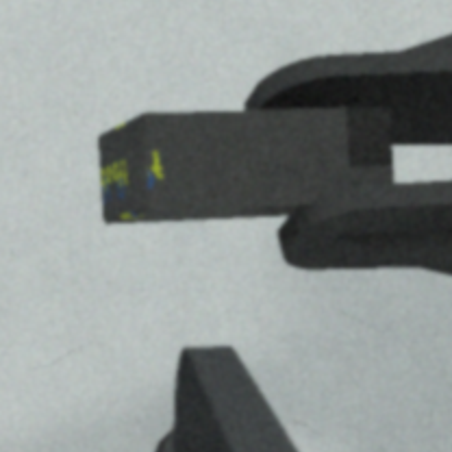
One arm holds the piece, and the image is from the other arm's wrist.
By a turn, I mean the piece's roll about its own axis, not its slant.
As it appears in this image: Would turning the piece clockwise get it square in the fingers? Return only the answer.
no
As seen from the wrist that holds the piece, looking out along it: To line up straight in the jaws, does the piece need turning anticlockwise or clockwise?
clockwise
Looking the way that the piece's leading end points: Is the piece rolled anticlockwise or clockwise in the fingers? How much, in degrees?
anticlockwise, 23°
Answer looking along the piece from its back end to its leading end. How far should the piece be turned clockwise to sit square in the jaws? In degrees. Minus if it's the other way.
+23
